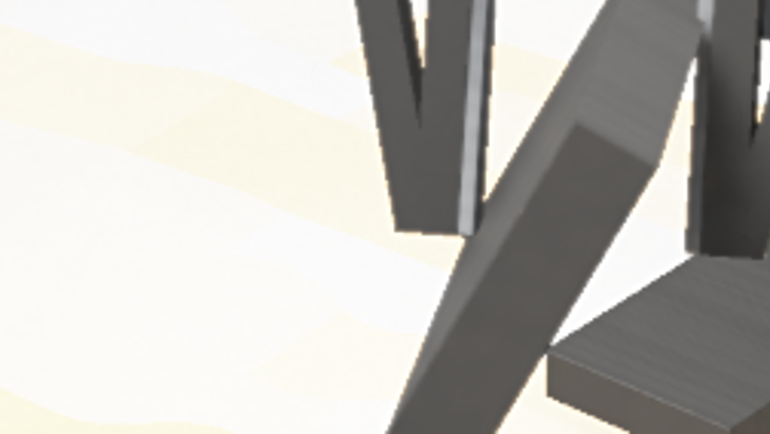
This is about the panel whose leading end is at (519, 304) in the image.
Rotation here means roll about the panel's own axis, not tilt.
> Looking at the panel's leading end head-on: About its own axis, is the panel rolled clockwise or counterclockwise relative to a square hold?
clockwise
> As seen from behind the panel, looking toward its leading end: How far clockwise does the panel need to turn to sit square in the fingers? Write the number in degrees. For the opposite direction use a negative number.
27.6
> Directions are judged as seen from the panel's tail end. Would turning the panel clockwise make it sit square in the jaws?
yes
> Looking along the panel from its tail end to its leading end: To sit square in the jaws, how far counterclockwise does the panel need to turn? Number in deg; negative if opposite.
-27.6
